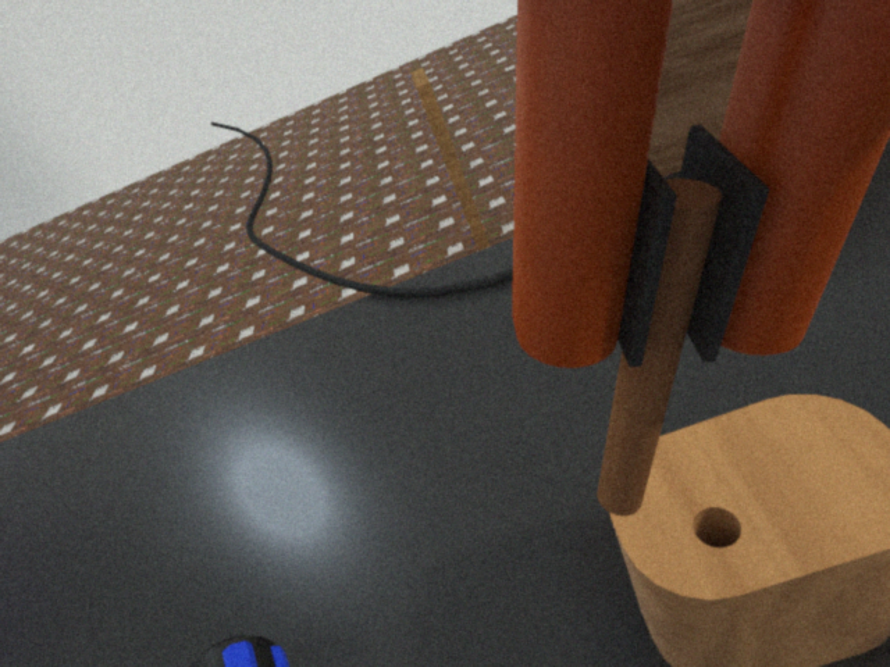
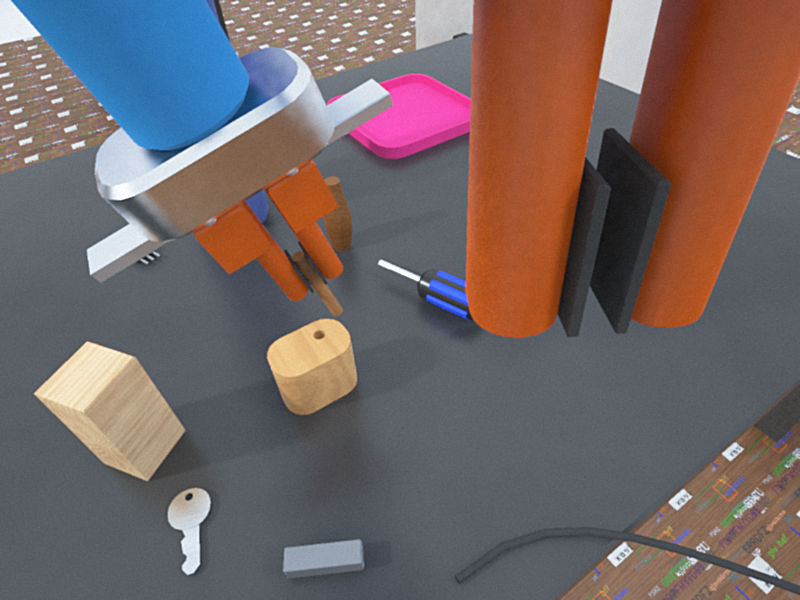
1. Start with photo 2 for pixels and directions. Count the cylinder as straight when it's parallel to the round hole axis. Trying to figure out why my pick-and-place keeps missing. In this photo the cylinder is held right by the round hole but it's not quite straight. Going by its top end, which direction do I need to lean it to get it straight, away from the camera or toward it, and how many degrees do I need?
Away from the camera, 4°
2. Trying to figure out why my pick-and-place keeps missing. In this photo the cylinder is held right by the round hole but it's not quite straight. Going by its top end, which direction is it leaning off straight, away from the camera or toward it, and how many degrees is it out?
Toward the camera, 4°
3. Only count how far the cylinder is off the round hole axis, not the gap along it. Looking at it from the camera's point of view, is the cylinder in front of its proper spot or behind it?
behind
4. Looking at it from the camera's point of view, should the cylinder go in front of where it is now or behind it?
front
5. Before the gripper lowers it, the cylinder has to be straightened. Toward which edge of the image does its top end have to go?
Right
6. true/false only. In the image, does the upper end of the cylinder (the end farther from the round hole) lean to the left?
true
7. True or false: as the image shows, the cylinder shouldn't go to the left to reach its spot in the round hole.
False
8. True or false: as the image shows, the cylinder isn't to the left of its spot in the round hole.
True
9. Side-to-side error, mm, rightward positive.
12.2 mm
